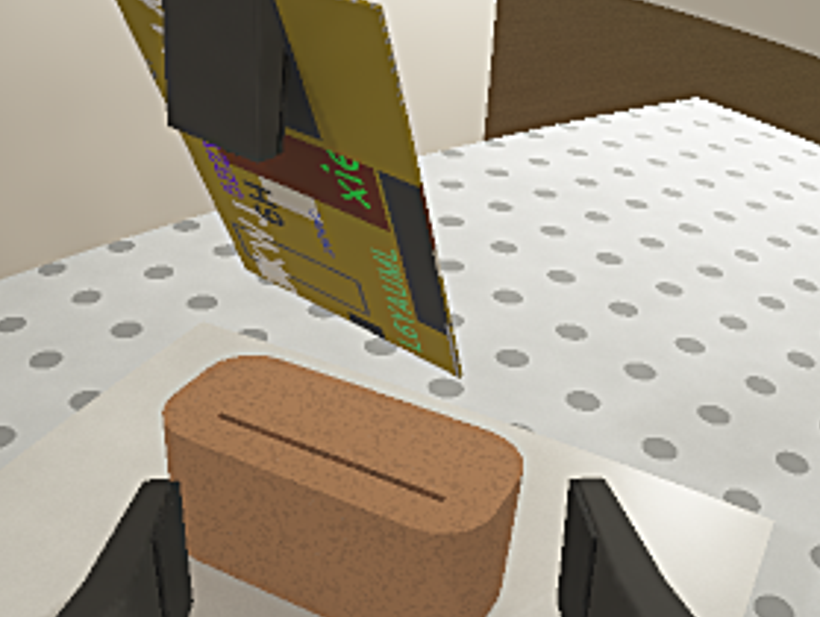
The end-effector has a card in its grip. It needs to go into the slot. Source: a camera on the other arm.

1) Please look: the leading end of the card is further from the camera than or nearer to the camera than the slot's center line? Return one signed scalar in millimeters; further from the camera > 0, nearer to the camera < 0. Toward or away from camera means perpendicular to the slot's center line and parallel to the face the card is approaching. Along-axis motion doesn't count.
7
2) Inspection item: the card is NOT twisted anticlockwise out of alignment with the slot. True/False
True
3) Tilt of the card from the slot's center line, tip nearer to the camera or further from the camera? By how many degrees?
further, 26°
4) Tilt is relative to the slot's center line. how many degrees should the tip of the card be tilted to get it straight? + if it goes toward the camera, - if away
+26°
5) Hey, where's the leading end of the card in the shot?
[347, 319]
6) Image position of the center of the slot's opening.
[325, 455]
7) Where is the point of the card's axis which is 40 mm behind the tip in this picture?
[298, 184]
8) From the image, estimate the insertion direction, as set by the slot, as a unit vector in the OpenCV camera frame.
[-0.03, 0.76, 0.65]
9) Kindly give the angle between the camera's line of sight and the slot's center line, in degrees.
53°
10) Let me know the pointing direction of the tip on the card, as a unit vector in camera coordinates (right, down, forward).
[0.20, 0.40, 0.90]
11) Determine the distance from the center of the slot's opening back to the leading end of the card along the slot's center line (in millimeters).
29 mm
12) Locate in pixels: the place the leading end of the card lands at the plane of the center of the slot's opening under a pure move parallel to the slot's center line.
[343, 436]
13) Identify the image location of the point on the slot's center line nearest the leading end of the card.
[328, 335]
